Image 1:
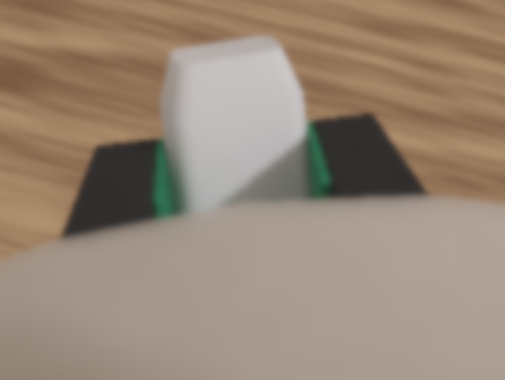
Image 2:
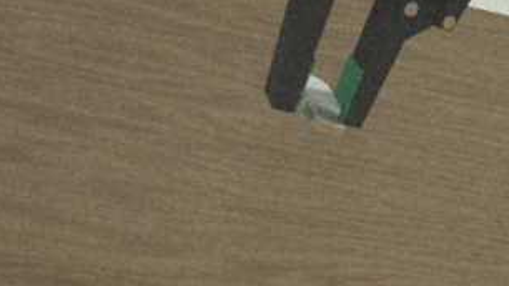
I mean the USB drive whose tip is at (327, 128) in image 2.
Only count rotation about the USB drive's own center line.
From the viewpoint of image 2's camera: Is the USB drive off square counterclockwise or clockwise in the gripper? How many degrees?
10 degrees clockwise
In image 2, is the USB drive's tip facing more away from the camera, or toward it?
Toward
